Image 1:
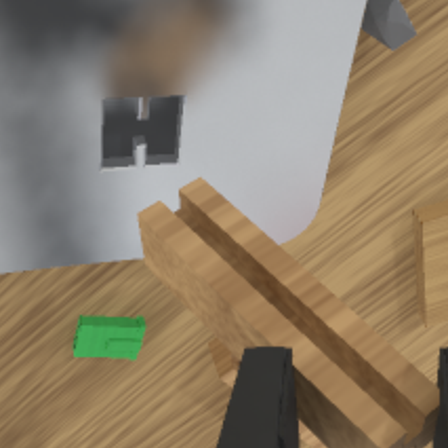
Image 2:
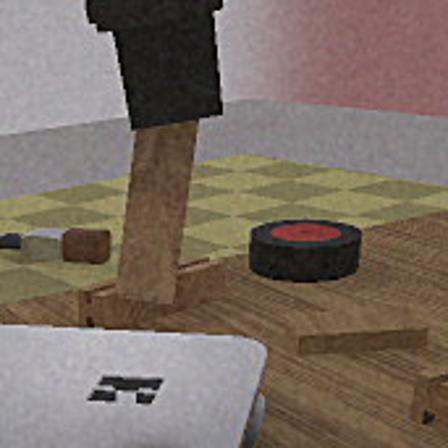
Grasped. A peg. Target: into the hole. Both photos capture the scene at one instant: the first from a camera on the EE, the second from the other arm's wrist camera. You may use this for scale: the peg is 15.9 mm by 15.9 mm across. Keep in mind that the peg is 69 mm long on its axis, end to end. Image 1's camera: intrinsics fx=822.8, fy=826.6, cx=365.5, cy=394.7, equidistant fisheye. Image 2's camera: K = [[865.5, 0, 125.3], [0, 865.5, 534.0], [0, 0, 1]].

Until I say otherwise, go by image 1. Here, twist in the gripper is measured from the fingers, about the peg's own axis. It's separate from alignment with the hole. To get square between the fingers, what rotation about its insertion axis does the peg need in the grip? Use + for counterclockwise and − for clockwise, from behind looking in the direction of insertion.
8.6°

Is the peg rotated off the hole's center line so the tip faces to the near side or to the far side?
near side

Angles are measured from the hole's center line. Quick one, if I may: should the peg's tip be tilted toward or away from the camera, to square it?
Away

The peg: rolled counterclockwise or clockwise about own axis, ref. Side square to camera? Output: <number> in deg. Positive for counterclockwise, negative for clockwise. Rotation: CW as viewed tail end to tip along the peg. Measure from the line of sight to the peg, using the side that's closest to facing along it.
-26.2

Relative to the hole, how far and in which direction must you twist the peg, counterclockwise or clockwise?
Twist it 11.6° clockwise.

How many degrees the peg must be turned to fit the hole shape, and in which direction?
11.6° clockwise

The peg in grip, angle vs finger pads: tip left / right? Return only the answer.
left

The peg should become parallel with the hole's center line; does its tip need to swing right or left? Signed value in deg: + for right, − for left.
+22.9

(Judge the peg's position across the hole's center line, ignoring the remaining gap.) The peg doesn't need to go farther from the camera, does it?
No, it doesn't.
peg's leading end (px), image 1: [172, 221]
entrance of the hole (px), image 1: [142, 133]
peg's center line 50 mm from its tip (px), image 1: [335, 376]
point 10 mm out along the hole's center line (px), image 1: [149, 156]
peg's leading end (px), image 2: [144, 297]
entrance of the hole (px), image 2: [126, 388]
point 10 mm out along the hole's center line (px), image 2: [124, 356]
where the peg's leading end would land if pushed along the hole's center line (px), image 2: [147, 386]
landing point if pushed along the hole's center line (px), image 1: [151, 154]

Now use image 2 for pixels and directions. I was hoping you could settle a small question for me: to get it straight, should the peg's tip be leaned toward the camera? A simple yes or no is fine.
No

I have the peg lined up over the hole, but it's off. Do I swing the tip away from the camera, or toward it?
Away from the camera.
